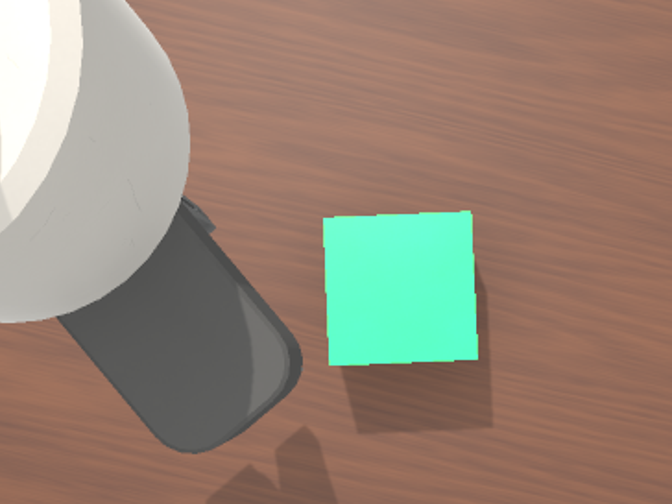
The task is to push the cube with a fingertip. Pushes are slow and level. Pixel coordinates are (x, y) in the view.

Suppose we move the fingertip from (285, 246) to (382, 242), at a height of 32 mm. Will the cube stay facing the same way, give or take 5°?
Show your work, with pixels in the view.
In the view, it goes mostly right.
The center of mass is at (400, 292).
The push's line passes above the center of mass.
Pushing right, above the center of mass, turns it clockwise.
Answer: No
